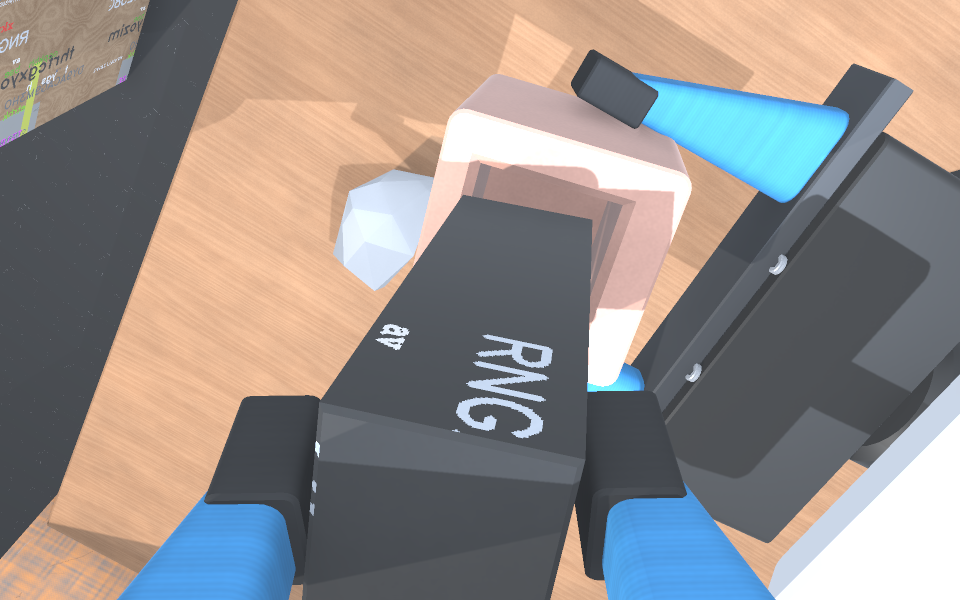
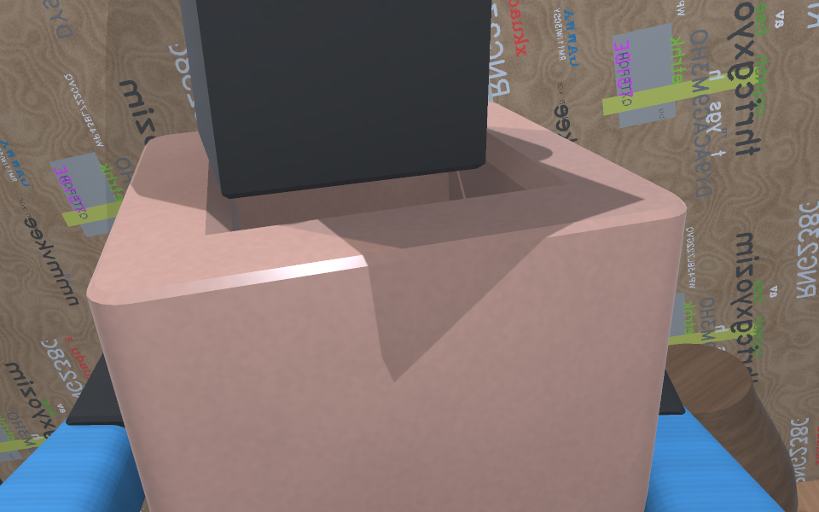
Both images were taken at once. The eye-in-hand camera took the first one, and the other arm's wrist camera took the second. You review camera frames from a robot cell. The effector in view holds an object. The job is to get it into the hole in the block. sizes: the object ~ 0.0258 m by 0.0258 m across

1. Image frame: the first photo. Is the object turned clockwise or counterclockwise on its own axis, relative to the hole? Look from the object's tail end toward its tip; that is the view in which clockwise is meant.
counterclockwise
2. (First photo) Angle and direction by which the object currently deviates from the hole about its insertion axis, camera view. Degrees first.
6° counterclockwise
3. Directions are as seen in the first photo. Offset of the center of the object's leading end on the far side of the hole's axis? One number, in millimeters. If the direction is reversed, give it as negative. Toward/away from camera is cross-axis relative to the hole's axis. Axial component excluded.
3.3
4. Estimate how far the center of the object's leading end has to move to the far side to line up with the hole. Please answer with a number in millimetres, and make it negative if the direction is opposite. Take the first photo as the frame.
-3.3
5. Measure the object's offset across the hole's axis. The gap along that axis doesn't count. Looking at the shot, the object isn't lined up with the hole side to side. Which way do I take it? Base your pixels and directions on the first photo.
Right
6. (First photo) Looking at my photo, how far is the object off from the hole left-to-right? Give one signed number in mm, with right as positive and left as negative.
-2.0 mm
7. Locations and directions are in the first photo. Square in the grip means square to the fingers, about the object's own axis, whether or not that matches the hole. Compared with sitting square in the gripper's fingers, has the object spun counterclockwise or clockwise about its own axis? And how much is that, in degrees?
10° clockwise
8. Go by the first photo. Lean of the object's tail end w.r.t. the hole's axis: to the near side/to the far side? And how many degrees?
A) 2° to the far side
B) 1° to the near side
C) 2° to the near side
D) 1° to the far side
C
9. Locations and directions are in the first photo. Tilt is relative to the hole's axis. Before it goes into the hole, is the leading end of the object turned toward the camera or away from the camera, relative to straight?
away
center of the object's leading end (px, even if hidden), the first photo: (516, 267)
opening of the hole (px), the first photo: (530, 253)
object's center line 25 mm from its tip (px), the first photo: (501, 313)
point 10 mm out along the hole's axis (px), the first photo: (525, 271)
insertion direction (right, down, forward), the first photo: [0.15, -0.40, 0.90]
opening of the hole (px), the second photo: (362, 158)
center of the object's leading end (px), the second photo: (328, 151)
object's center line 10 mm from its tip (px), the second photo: (322, 58)
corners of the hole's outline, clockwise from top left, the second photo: (226, 141), (447, 116), (540, 180), (229, 223)
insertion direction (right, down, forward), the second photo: [0.05, 0.91, 0.42]
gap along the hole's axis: 0.7 mm
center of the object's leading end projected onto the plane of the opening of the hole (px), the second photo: (329, 157)
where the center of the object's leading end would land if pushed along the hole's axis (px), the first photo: (516, 265)
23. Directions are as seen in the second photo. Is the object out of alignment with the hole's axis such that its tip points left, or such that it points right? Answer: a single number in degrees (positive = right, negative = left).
-2
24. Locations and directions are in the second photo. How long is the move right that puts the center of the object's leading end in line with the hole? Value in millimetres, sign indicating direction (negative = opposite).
3.6
